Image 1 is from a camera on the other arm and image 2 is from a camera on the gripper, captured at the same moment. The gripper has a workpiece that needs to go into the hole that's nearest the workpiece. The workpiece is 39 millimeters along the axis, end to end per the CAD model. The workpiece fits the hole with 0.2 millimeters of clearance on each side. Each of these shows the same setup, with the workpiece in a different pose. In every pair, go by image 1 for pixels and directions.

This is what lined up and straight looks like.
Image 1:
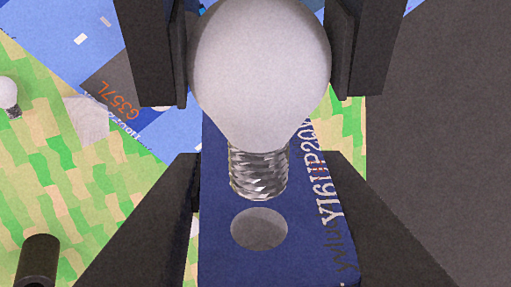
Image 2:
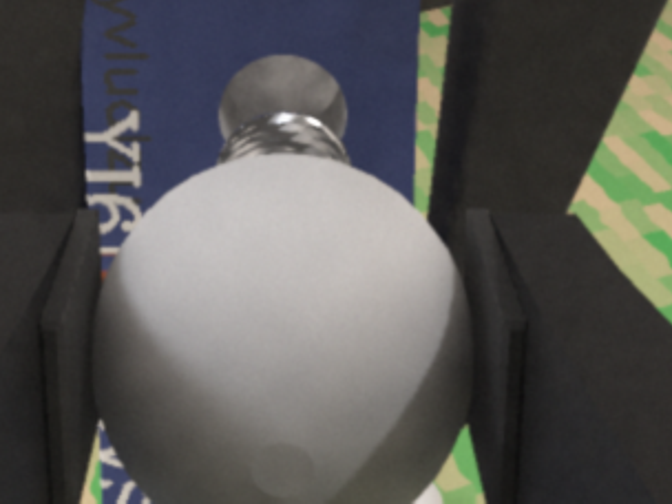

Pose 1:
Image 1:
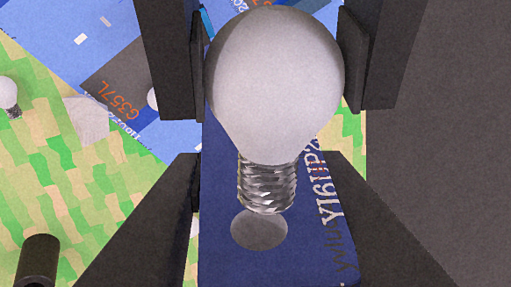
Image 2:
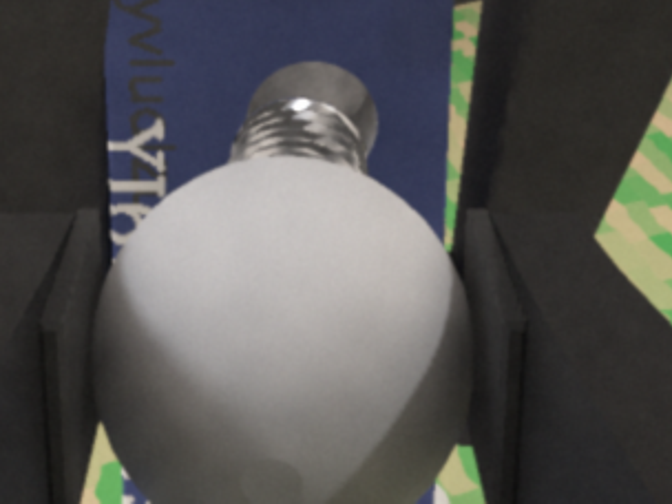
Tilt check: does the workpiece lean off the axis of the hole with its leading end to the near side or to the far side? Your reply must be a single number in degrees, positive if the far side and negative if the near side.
-4.0
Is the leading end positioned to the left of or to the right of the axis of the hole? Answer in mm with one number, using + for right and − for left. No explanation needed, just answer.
1.5
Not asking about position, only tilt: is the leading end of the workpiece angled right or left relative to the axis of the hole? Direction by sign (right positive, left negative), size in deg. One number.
-2.5
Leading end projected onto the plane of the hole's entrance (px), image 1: (265, 231)
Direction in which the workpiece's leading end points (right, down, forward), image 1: [-0.04, 0.90, 0.43]
